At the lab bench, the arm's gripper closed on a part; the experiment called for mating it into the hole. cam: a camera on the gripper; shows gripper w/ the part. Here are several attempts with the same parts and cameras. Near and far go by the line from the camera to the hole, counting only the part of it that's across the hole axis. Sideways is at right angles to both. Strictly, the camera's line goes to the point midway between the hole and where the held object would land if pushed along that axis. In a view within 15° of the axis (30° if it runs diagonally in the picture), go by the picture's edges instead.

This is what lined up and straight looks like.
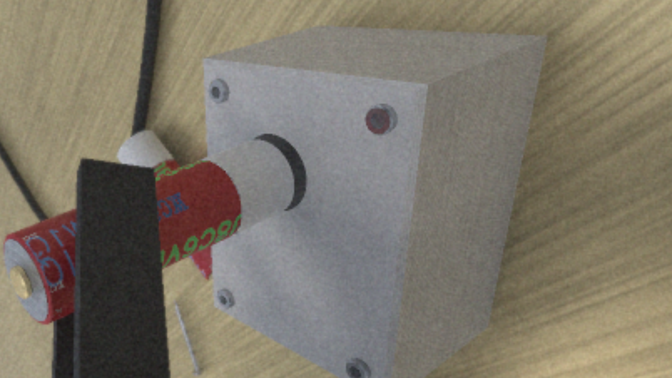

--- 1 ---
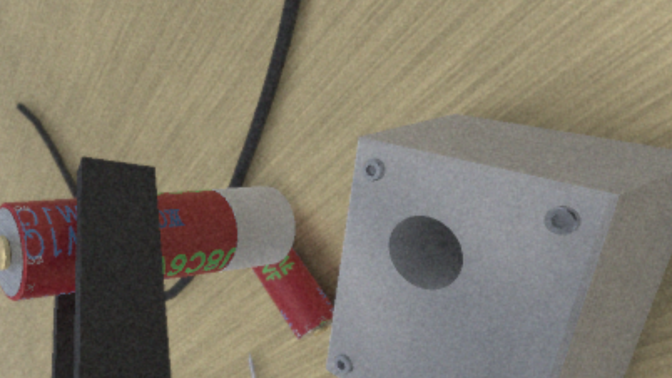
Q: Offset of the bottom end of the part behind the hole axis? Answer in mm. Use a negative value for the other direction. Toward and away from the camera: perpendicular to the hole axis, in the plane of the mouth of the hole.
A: 5.1

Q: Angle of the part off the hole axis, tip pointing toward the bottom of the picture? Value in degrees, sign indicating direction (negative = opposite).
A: 8

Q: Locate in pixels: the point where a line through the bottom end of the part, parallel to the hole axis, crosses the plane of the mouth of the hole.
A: (372, 192)

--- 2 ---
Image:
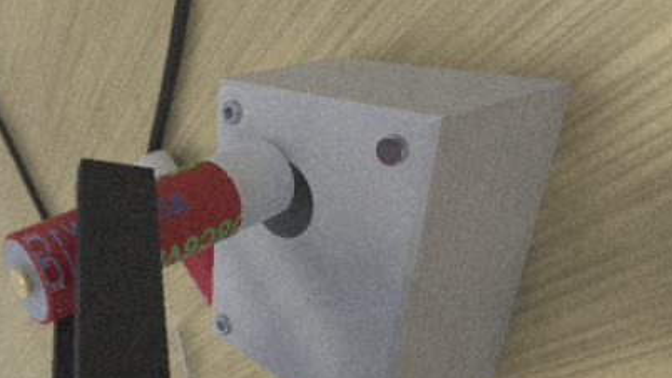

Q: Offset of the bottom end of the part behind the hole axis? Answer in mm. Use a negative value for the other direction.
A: 1.6

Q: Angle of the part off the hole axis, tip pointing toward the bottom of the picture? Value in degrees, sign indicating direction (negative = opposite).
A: -6

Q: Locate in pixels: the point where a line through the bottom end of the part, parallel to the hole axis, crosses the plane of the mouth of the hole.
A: (267, 176)

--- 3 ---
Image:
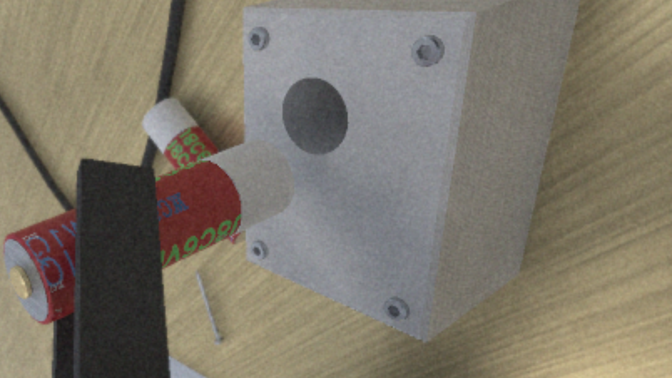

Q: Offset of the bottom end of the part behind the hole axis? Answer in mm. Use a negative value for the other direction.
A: 2.9

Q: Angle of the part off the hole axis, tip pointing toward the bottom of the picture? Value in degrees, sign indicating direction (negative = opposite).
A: 0

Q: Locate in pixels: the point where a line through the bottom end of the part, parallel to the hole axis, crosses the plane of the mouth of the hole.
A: (315, 154)

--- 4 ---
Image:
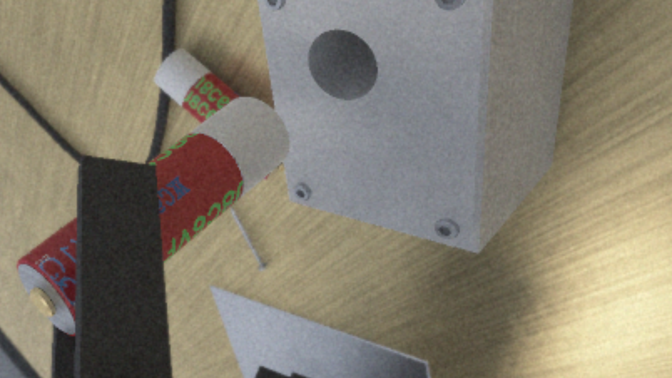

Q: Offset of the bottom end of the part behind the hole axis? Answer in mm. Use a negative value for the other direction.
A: 0.1

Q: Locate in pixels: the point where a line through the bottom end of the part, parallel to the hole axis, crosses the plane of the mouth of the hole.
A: (340, 65)

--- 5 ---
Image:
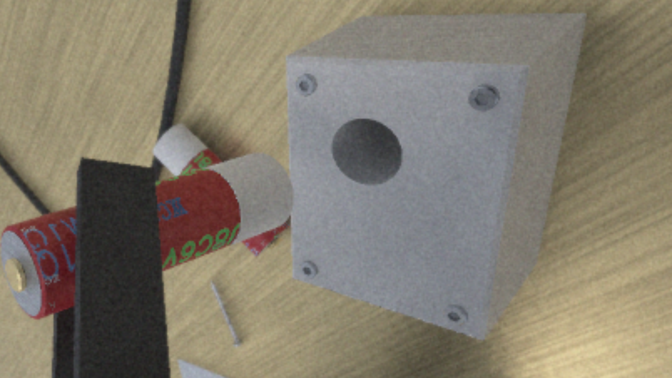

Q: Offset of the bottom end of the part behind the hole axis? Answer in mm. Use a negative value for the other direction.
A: 0.4

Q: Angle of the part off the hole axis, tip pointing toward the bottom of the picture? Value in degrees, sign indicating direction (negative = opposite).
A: 13

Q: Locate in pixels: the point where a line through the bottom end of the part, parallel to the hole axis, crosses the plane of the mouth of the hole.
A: (345, 131)

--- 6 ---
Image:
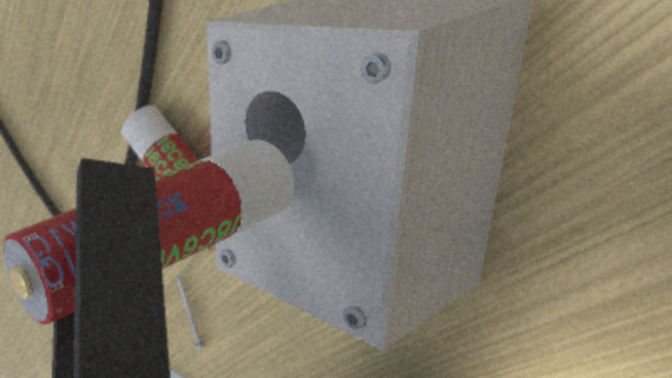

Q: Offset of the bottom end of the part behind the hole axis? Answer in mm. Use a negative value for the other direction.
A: -2.4

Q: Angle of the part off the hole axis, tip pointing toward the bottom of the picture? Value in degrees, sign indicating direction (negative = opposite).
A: 0

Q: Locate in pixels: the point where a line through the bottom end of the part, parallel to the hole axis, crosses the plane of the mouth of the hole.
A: (297, 162)

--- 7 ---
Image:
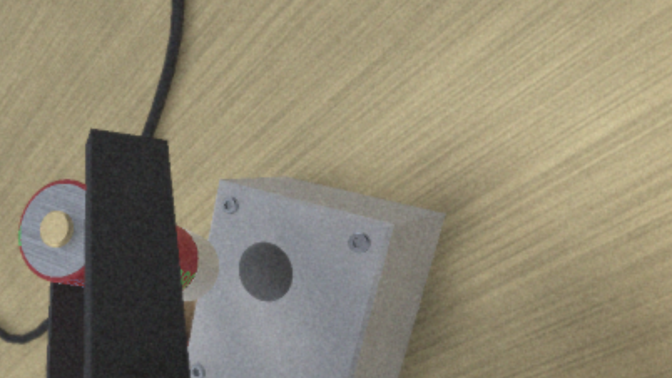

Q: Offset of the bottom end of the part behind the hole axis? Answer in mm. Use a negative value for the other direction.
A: -1.7

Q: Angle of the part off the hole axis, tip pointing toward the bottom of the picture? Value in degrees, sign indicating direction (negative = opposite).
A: 9

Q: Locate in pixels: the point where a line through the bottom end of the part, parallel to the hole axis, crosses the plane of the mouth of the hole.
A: (265, 250)
